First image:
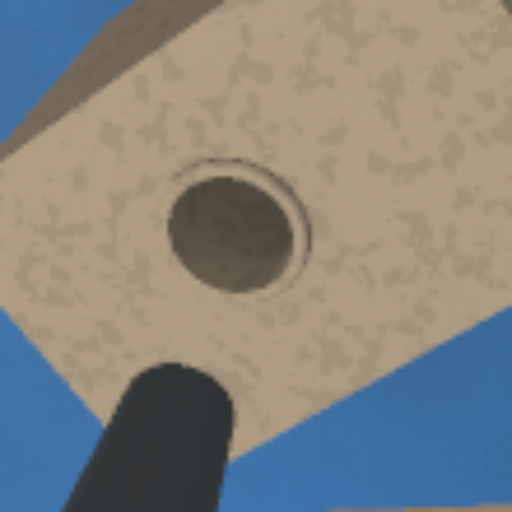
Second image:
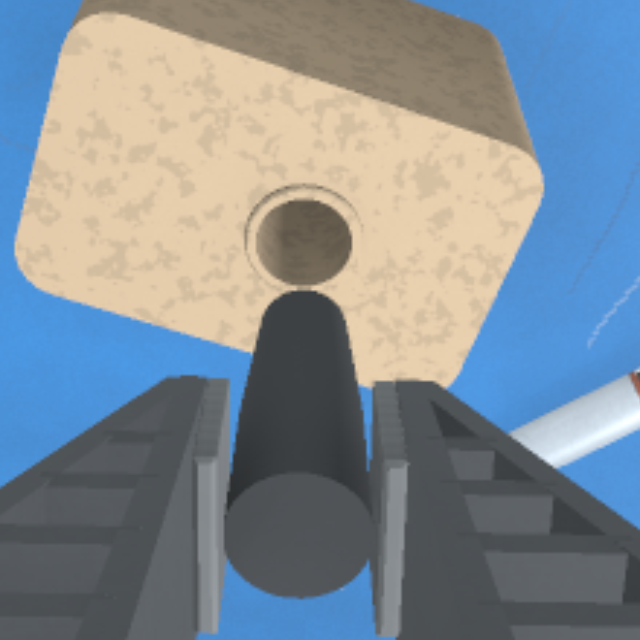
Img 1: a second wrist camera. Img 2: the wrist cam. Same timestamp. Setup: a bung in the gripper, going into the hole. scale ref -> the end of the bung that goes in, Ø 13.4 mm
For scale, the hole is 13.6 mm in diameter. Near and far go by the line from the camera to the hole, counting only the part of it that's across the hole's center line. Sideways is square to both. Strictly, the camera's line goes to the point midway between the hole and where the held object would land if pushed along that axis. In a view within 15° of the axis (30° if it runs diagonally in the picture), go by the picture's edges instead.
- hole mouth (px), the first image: (230, 235)
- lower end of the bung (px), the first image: (179, 410)
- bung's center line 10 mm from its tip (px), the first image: (155, 476)
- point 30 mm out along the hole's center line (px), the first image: (146, 386)
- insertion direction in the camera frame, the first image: [0.21, -0.52, 0.83]
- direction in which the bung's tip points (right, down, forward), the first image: [0.14, -0.56, 0.82]
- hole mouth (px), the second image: (303, 243)
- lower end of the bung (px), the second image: (303, 329)
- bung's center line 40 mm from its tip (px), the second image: (298, 511)
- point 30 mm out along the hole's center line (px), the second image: (301, 355)
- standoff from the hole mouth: 30.0 mm
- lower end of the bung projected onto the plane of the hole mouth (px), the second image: (305, 219)
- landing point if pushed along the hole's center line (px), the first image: (258, 257)

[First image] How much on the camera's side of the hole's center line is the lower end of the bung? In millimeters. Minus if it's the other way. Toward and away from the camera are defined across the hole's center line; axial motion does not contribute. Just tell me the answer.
-0.7

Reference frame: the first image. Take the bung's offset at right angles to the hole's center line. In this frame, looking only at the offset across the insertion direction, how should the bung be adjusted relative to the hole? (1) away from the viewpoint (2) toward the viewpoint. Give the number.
2

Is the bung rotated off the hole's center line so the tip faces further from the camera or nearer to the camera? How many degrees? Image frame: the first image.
nearer, 0.5°

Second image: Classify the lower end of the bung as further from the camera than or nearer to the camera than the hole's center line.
nearer

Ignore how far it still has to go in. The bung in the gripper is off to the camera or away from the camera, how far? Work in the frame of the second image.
To the camera, 3.7 mm.
